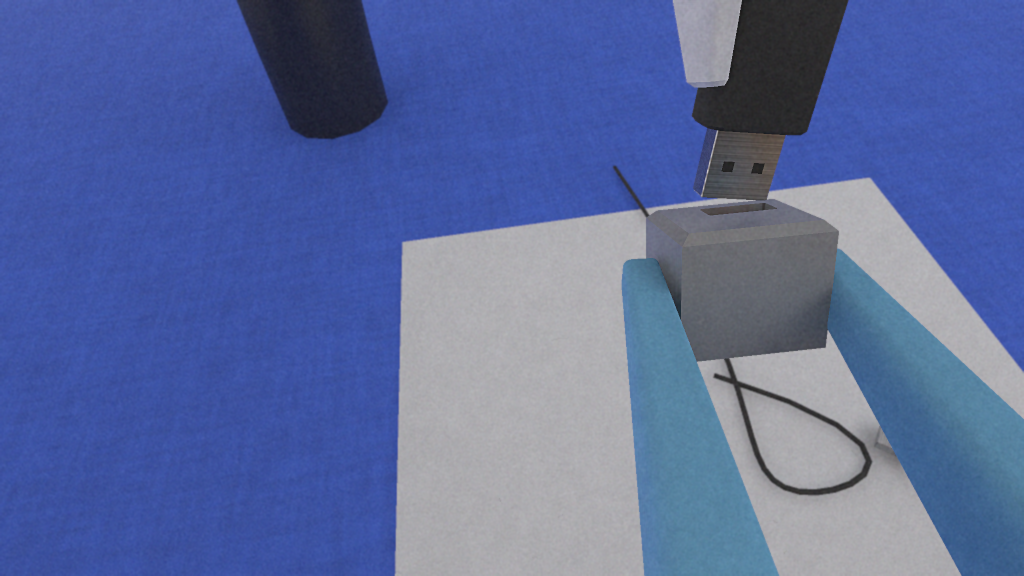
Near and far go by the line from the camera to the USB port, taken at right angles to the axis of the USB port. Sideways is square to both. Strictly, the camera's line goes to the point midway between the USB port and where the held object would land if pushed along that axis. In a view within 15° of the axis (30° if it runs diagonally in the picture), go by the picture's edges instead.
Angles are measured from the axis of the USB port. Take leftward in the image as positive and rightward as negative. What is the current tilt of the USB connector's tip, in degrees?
11°

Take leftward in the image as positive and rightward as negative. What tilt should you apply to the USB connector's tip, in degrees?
-11°

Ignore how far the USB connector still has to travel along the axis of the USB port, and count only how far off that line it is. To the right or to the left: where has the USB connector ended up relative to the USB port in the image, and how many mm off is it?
To the left, 2 mm

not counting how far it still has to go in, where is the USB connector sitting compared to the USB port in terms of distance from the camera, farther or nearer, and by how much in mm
nearer, 4 mm

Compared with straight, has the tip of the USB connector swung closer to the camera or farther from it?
farther
